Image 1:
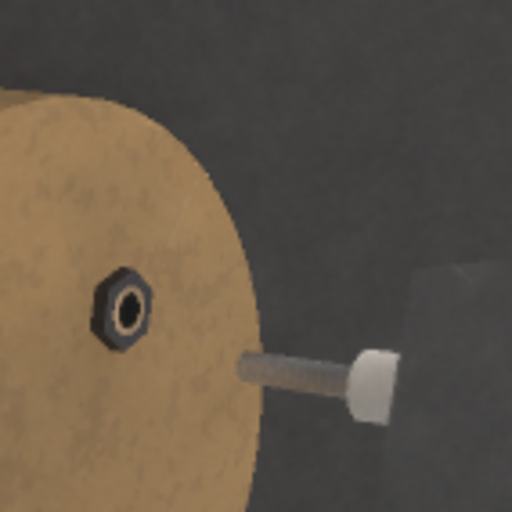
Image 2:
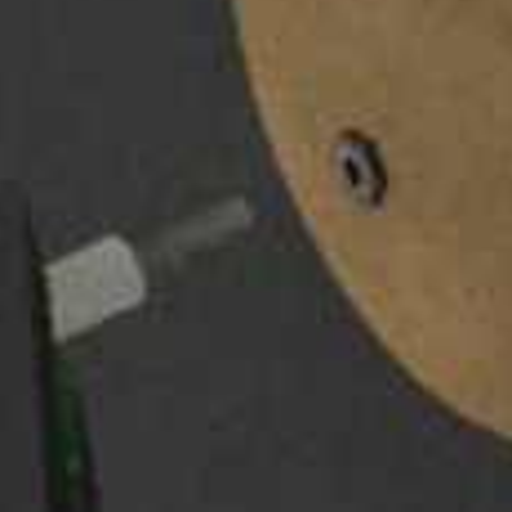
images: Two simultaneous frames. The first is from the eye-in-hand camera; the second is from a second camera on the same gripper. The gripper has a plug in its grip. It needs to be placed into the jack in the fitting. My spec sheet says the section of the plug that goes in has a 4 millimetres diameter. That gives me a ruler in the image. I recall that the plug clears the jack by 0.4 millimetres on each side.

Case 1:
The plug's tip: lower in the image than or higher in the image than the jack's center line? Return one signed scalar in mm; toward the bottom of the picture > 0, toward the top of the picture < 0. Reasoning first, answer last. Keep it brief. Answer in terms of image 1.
Tip at (242, 365), jack at (129, 310)
Gap along the axis ≈ 18.8 mm
Pushed straight in, it lands at (117, 345)
Its miss has a component of 35.9 px toward the bottom of the picture
Scale that way ≈ 7.73 px/mm
Offset = 35.9 / 7.73 = 4.6 mm
Answer: 4.6
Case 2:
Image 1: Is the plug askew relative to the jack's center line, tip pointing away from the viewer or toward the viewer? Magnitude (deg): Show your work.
Tip at (242, 365)
20 mm back along its center line: (380, 387)
If it were straight, that would be at (385, 389)
The difference has a component of 4.8 px toward the viewer
At about 3.6 px/mm, that's 4.8 / 3.6 = 1.3 mm
Its tail end leans asin(1.3 / 20) = 4° that way, so its tip points away from the viewer
Answer: away, 4 deg
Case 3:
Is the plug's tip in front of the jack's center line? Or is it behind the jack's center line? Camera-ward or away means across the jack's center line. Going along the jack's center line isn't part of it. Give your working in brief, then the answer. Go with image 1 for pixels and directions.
Image 1: tip at (242, 365), jack at (129, 310)
Image 2: tip at (246, 209), jack at (353, 171)
Let g be the gap along the axis, d the offset away from image 1's camera, and s the offset downward in image 1
s ≈ 4.6 mm
In image 1 it looks 14.6 mm out along the axis: 0.82 g + 0.58 d - 0.01 s = 14.6
In image 2 it looks -0.7 mm across the axis (down is positive): -0.92 d - 0.39 s = -0.7
Solving: g = 18.7 mm, d = -1.2 mm
Answer: in front
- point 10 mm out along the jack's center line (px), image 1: (194, 320)
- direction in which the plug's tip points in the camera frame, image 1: [-0.91, -0.10, 0.41]
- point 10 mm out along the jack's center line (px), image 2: (291, 197)
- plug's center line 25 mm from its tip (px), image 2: (76, 292)
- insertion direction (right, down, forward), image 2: [0.91, -0.34, 0.24]
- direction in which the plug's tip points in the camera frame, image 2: [0.88, -0.39, 0.26]
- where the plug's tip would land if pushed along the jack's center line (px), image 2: (366, 160)
